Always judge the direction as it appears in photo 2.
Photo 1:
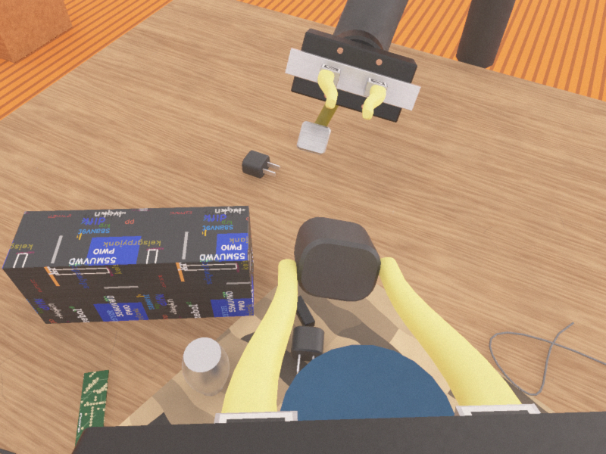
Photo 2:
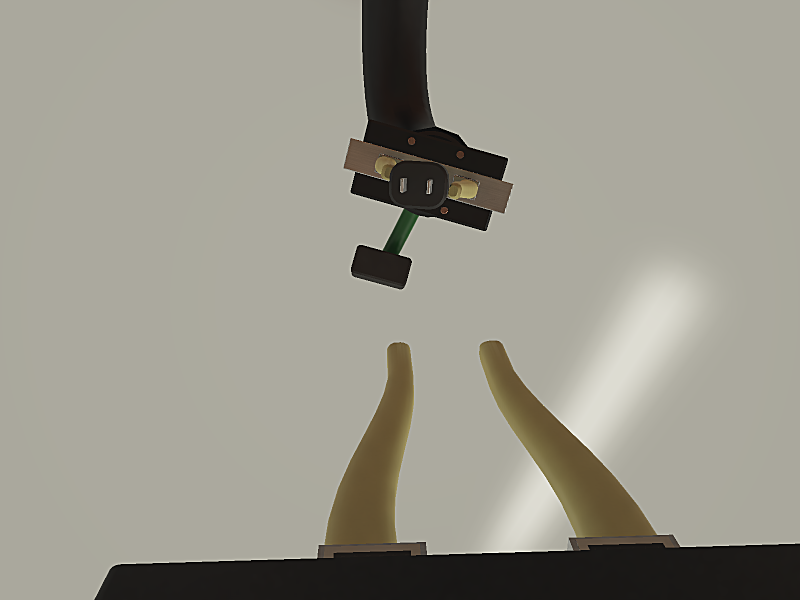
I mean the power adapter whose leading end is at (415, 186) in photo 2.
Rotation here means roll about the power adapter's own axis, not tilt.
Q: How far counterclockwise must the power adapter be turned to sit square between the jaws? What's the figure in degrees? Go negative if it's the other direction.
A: -12

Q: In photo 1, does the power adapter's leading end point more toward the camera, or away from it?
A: Away

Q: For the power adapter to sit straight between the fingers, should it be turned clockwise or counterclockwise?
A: Clockwise
